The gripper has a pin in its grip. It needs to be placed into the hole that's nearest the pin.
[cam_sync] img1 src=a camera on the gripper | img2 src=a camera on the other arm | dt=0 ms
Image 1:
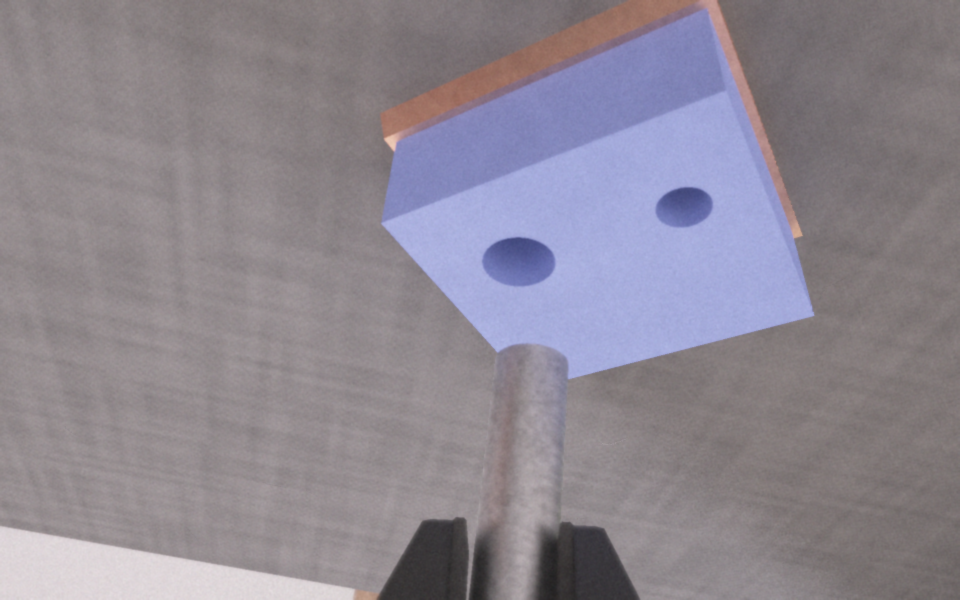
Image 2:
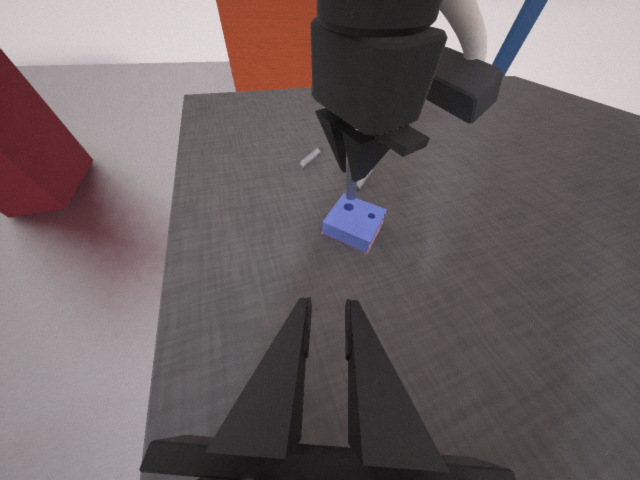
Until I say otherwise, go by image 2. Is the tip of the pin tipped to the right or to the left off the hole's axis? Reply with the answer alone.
right
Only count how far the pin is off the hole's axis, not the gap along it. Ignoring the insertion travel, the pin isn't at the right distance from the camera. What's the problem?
It's too close to the camera.
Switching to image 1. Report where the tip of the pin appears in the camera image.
(531, 362)
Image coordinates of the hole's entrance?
(518, 262)
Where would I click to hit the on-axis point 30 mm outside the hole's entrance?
(512, 451)
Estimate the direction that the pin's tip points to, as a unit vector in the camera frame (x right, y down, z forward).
[0.11, -0.82, 0.56]
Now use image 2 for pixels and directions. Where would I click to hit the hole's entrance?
(348, 207)
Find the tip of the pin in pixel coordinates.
(350, 196)
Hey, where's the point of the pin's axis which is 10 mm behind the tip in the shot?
(351, 188)
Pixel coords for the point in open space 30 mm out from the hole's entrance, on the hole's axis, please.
(352, 182)
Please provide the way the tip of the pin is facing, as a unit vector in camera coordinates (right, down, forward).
[0.09, 0.58, 0.81]
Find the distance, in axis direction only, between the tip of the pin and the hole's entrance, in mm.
16
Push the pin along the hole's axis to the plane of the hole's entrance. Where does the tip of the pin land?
(348, 208)
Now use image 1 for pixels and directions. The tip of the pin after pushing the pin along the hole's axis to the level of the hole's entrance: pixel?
(533, 270)
